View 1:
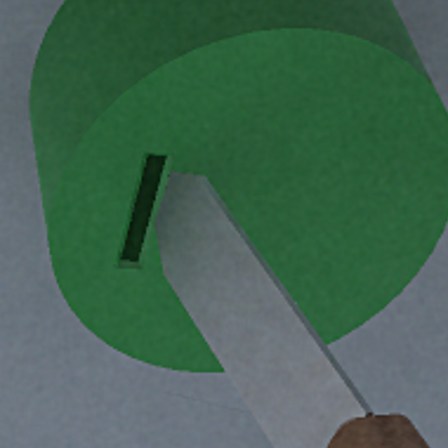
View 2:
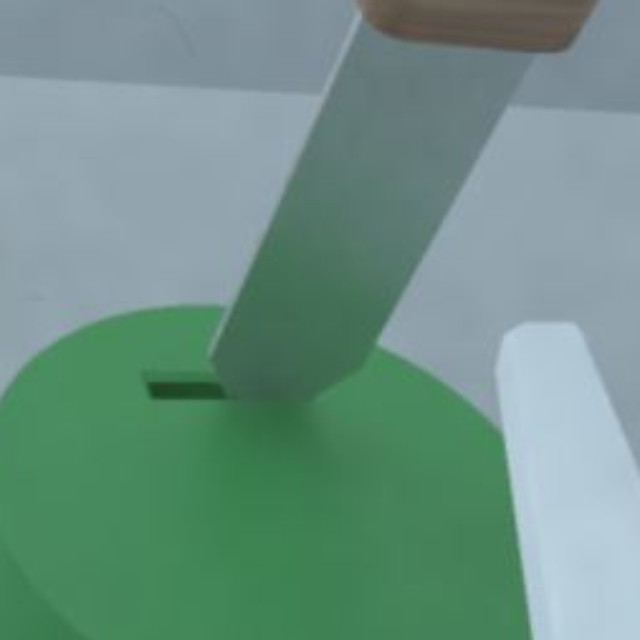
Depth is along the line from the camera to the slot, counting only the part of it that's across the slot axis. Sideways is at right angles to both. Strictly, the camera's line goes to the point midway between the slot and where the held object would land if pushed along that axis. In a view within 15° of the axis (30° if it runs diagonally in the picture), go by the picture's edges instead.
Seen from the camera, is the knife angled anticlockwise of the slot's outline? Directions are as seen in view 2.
No
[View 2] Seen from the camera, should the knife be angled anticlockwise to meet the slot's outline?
Yes
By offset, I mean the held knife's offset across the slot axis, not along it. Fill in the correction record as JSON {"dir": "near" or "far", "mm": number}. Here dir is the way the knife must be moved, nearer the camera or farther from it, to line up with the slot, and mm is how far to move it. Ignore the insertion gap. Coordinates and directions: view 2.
{"dir": "far", "mm": 0.9}
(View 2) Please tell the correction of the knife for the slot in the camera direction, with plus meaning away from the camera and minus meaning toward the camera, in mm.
+0.9 mm
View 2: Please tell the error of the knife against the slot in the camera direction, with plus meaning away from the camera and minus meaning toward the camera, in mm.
-0.9 mm
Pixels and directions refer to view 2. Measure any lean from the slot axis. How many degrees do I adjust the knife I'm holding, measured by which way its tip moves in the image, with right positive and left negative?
6°
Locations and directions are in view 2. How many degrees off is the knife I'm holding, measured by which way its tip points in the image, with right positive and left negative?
-6°
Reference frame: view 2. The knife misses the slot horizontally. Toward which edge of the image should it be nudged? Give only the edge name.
left
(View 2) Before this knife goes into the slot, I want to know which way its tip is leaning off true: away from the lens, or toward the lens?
Away from the lens
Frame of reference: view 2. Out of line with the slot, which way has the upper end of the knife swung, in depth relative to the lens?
Toward the lens
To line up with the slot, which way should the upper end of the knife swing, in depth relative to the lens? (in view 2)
Away from the lens
